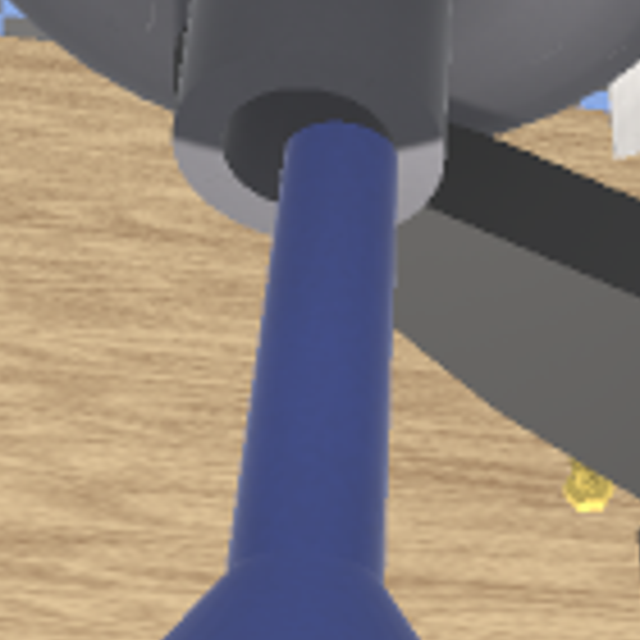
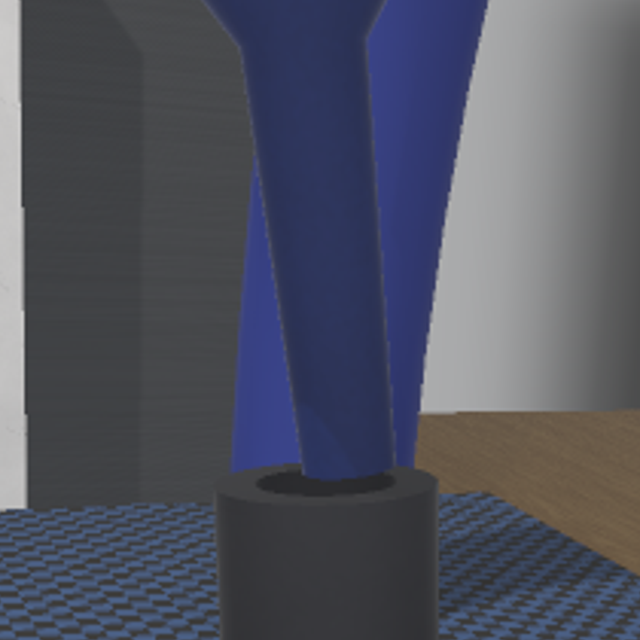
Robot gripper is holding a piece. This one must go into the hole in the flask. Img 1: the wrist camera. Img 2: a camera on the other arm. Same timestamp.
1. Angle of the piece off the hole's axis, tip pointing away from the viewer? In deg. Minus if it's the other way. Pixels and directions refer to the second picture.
2
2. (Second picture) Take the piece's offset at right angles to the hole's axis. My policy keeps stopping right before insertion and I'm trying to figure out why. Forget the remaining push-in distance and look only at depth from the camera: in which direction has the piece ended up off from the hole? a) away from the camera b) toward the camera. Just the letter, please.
b
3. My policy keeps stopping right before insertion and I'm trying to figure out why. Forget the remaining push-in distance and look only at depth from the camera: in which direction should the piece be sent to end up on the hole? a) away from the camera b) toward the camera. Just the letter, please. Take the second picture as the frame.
a
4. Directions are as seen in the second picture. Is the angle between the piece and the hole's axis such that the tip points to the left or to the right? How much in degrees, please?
right, 5°
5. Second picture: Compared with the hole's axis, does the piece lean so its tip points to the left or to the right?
right
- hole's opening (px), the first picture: (308, 151)
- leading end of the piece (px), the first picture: (341, 158)
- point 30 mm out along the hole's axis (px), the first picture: (272, 527)
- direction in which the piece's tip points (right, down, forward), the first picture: [0.01, -0.87, 0.49]
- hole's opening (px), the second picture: (326, 481)
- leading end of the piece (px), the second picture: (349, 467)
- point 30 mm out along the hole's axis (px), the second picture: (316, 88)
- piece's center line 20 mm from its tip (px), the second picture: (321, 208)
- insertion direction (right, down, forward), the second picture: [0.00, 0.97, 0.24]
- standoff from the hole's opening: 1.4 mm
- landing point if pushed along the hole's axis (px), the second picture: (349, 485)
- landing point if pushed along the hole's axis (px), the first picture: (342, 143)
